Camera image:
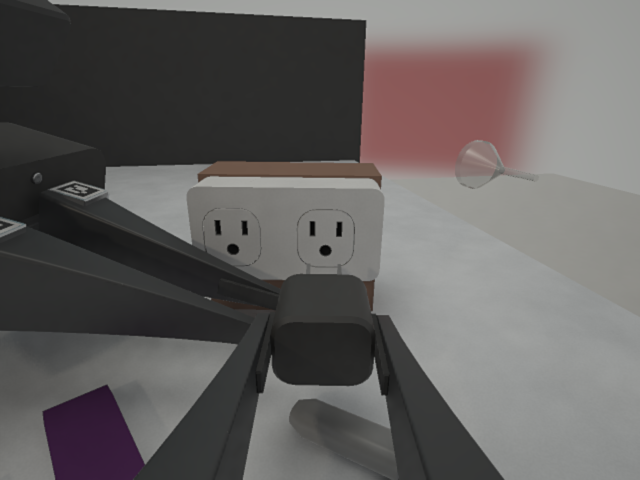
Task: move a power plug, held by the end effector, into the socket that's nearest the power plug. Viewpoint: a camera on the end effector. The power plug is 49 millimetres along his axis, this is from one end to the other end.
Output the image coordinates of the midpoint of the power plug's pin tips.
(323, 281)
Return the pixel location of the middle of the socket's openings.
(325, 239)
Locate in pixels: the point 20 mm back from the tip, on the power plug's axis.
(323, 305)
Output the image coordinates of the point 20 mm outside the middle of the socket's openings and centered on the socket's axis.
(325, 256)
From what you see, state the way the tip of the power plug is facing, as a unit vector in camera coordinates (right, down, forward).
[0.02, -0.36, 0.93]
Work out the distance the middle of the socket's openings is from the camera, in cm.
17.9 cm
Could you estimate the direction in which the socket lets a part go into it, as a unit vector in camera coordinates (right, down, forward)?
[0.02, -0.36, 0.93]
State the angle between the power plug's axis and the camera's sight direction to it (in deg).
27
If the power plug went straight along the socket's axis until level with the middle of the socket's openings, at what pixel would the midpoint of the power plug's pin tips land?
(324, 257)
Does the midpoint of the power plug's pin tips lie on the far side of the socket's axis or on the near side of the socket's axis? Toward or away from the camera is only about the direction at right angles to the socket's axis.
Far side
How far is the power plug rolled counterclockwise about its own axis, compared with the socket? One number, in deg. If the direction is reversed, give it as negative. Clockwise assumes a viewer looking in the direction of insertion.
0
